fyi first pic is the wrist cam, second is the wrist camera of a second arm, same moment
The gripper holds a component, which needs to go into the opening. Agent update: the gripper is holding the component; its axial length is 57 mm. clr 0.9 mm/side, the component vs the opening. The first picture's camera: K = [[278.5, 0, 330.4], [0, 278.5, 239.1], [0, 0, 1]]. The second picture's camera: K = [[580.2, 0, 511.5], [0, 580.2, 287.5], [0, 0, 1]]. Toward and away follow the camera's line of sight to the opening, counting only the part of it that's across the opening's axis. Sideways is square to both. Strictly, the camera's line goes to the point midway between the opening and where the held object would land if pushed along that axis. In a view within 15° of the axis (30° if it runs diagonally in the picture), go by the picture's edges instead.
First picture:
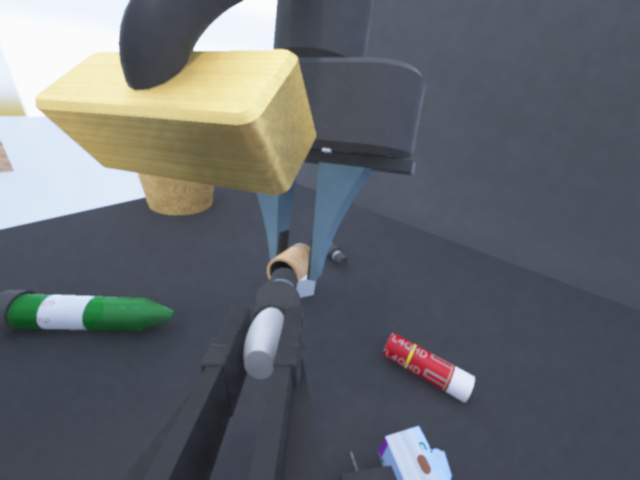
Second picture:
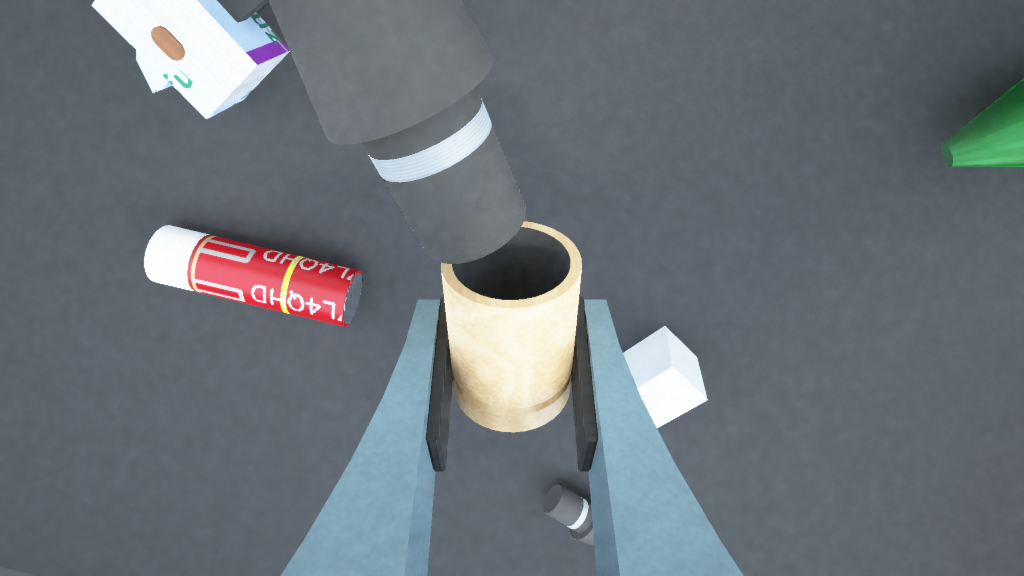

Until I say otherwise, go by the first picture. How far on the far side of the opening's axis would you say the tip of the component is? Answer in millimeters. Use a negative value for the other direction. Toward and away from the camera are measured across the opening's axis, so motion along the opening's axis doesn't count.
-3
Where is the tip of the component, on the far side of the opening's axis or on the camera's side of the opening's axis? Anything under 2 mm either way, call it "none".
Camera's side
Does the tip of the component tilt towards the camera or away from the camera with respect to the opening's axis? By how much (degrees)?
Away, 13°
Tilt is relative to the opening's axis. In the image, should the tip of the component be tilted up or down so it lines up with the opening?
down
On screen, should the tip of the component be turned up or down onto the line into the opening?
down
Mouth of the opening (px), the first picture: [282, 274]
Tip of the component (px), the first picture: [284, 279]
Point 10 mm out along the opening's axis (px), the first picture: [272, 281]
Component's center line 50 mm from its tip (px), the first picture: [263, 349]
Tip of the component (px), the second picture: [476, 229]
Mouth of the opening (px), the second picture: [511, 260]
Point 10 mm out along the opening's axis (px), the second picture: [510, 195]
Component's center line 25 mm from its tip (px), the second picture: [379, 35]
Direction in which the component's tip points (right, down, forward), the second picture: [0.35, 0.72, 0.60]
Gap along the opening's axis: 5 mm
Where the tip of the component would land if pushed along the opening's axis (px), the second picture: [477, 262]
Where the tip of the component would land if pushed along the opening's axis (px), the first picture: [289, 275]
